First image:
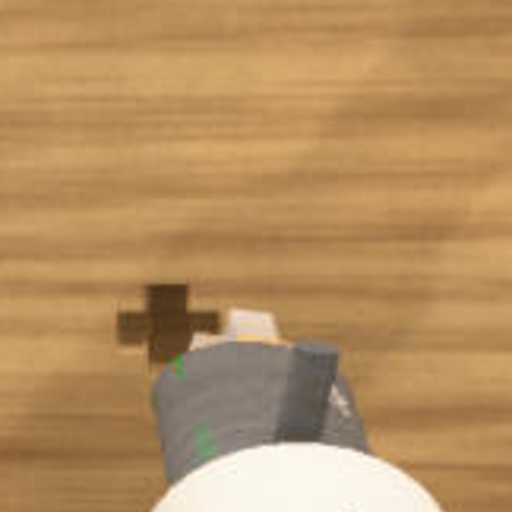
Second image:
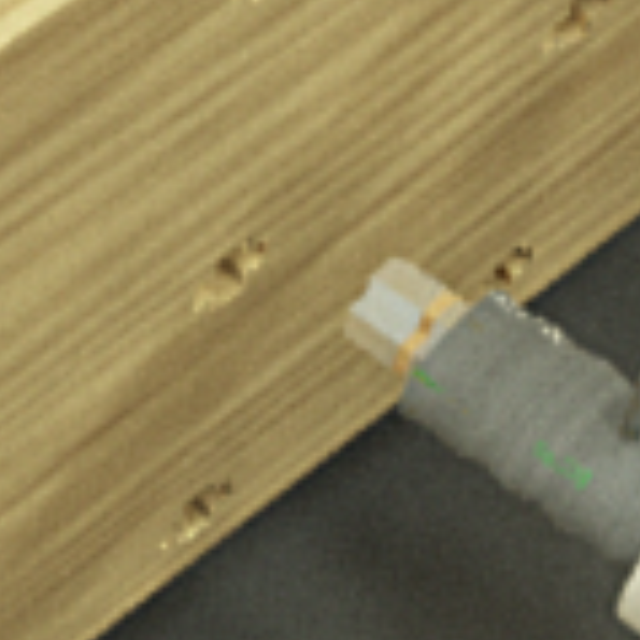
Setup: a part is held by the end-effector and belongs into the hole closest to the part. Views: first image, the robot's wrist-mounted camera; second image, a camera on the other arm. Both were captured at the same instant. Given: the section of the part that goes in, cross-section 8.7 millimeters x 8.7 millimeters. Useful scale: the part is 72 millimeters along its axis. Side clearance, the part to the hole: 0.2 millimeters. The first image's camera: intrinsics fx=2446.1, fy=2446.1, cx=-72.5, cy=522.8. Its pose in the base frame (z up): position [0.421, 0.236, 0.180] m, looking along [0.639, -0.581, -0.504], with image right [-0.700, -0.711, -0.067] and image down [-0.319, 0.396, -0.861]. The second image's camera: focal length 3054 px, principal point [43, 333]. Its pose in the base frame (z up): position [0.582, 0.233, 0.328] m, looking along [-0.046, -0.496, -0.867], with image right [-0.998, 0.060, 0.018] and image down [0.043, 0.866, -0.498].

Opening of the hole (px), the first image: [167, 332]
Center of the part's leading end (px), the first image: [240, 356]
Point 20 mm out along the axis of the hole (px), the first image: [152, 439]
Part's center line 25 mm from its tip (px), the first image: [277, 494]
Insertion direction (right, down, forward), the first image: [0.15, -0.51, 0.85]
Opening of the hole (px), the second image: [230, 274]
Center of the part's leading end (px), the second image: [372, 295]
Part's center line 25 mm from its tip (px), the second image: [595, 451]
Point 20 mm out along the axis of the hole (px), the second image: [378, 419]
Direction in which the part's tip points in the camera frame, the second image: [-0.76, -0.56, 0.34]
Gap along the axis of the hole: 1.14 cm
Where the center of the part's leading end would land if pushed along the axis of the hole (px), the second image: [288, 214]
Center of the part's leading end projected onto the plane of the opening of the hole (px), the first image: [245, 297]
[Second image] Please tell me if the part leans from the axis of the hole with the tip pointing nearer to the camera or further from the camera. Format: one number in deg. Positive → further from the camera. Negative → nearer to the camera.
-2
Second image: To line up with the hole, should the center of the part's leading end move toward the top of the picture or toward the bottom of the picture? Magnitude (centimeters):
Down, 0.77 cm
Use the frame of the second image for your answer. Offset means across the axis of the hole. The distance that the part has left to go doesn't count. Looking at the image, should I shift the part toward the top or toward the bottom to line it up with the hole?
Shift it toward the bottom of the image.
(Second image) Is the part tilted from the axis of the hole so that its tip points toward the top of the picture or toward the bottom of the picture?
Down
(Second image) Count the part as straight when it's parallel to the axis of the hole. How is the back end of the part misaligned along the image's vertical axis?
Tilted up
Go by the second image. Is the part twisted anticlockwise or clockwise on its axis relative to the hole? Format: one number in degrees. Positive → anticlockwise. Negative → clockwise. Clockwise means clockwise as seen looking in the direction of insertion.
-11
